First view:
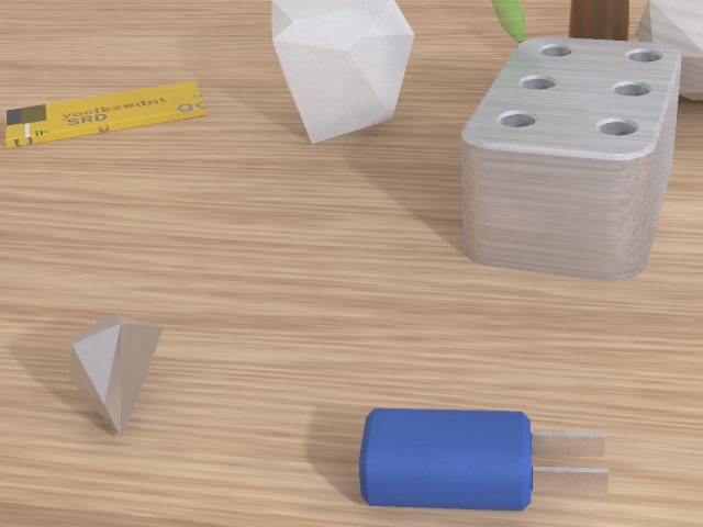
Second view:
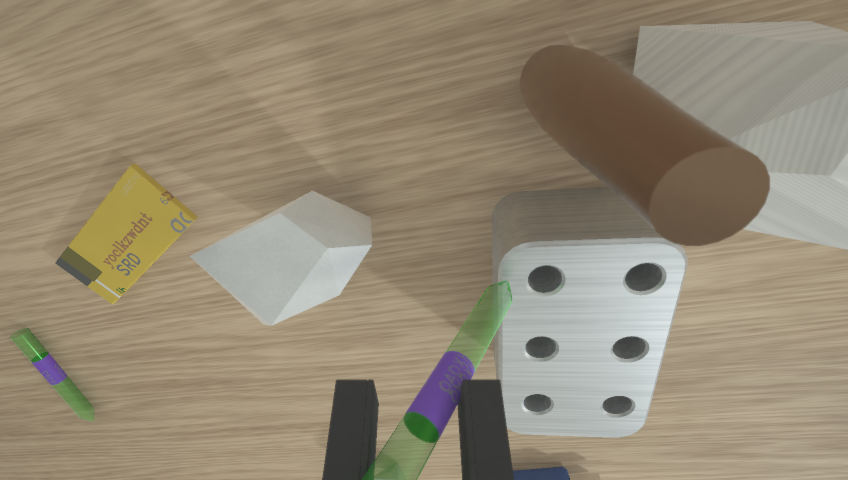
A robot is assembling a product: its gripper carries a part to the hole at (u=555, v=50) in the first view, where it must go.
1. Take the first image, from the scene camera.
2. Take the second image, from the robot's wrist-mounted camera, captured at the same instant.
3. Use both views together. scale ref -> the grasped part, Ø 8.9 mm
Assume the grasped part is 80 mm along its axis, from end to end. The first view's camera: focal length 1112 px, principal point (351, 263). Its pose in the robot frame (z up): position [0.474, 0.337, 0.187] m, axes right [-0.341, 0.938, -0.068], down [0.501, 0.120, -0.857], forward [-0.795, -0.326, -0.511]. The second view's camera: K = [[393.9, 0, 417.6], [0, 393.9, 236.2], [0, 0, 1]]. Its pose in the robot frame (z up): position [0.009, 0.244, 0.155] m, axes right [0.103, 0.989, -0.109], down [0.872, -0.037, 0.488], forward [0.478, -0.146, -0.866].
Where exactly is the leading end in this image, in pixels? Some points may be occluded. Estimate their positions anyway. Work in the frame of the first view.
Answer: (520, 41)

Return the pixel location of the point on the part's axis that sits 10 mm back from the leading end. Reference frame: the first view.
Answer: (511, 16)

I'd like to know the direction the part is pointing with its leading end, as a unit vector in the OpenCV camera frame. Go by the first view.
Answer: [0.41, 0.86, 0.32]

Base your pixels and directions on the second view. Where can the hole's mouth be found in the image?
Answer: (545, 281)

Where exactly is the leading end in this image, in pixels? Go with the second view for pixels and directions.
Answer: (506, 283)

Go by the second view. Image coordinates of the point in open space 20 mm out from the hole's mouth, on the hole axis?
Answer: (556, 321)

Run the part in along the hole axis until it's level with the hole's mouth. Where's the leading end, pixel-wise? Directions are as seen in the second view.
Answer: (505, 279)

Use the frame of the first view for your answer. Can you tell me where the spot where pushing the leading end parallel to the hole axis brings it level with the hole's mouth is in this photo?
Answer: (520, 47)

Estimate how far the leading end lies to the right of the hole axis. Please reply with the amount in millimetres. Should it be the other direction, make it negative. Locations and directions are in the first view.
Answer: -13

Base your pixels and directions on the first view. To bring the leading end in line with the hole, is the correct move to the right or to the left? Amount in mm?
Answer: right, 13 mm

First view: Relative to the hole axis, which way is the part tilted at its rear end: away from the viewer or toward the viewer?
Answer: away

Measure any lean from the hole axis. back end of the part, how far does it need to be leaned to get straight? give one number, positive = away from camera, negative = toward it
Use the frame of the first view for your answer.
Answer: -6.8°

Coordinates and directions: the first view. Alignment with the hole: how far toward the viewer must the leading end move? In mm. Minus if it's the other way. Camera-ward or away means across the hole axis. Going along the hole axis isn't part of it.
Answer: +3

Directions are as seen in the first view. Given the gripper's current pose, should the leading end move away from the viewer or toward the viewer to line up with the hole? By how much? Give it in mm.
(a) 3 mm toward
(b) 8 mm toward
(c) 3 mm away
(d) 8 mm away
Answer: a
